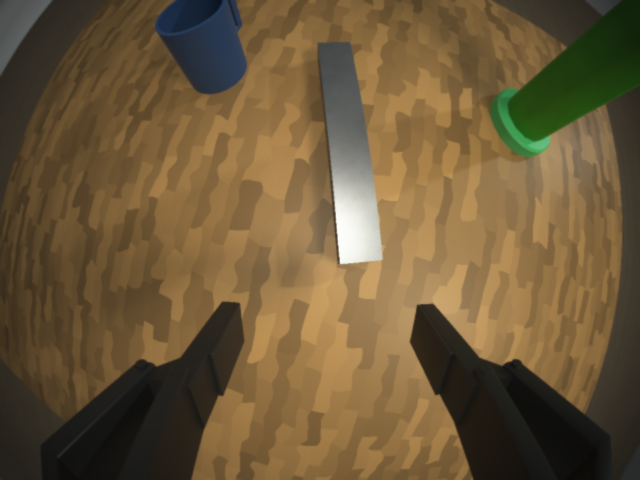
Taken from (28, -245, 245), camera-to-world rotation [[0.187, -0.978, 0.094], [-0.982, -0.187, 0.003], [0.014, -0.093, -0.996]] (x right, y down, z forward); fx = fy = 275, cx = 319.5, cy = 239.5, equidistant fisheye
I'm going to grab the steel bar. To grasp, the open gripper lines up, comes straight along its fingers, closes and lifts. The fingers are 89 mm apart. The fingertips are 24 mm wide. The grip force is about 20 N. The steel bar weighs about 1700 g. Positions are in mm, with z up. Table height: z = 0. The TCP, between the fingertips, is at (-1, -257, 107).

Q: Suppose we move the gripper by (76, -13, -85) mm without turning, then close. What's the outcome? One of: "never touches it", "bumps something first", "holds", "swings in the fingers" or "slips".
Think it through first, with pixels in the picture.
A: Open fingertips: (303, 213) and (407, 216)
Their height above the table: 22 mm
Way in: clear.
The fingers overlap it by 12 mm from their tips.
Width at the pads: 36 mm
Once gripped, the pads press on it about 5° from head-on.
Weight: about 1700 g
Center of mass: (345, 138)
That's more twist than the pads can resist.
Answer: swings in the fingers

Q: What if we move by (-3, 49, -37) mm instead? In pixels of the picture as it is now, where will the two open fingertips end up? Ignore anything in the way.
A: (189, 298) and (319, 305)

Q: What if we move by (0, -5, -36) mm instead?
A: (263, 312) and (400, 313)

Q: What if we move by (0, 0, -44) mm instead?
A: (259, 309) and (391, 311)

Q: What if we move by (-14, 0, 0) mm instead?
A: (238, 346) and (407, 348)
